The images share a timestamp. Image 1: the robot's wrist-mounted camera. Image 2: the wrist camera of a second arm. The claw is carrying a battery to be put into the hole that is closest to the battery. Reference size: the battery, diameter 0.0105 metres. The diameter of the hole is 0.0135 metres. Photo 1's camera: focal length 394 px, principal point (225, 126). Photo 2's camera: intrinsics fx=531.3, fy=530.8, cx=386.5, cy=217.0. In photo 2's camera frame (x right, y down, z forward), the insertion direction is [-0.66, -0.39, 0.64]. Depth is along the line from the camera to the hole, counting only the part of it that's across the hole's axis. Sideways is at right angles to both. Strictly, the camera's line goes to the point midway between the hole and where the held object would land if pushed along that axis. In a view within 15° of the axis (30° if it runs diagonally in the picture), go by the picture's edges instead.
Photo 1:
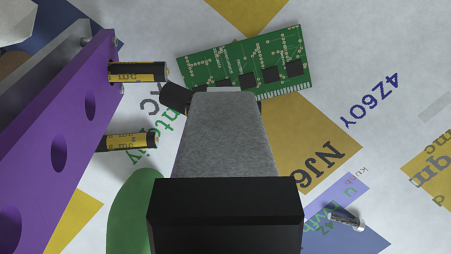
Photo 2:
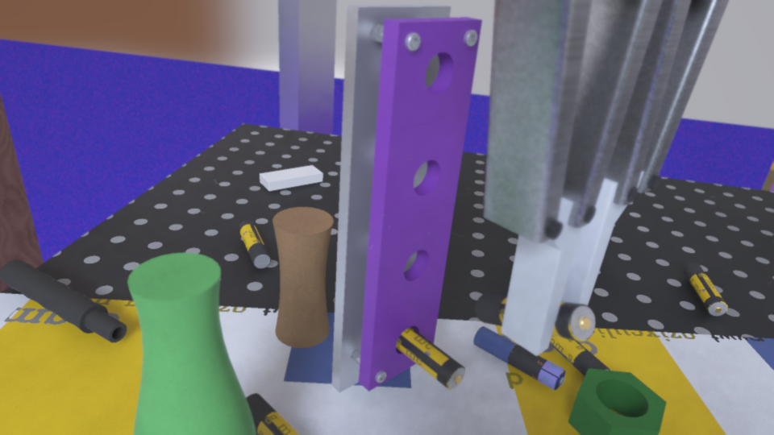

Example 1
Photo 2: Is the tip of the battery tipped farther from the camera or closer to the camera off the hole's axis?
farther
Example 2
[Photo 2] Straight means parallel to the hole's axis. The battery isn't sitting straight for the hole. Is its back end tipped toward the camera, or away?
Toward
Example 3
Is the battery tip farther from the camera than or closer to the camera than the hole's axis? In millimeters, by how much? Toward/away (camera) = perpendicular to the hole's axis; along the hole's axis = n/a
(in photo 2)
farther, 5 mm
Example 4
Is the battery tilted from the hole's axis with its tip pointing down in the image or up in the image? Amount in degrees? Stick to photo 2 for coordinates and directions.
down, 15°
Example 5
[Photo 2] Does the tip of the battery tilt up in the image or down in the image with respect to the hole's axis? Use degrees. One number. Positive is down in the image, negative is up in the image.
15
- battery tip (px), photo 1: (165, 92)
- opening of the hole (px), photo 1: (90, 105)
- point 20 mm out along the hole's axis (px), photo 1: (137, 104)
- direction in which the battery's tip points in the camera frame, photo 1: [-0.86, -0.40, 0.33]
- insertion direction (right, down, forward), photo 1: [-1.00, 0.01, 0.00]
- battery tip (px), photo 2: (486, 308)
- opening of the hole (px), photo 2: (416, 265)
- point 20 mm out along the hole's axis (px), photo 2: (454, 290)
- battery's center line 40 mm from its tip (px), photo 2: (572, 321)
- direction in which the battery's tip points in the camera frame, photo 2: [-0.45, 0.06, 0.89]
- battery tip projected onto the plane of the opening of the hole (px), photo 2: (423, 268)
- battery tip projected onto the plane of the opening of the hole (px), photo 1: (90, 93)
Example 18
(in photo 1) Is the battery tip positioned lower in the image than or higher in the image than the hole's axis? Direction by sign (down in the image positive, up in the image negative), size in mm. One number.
-5
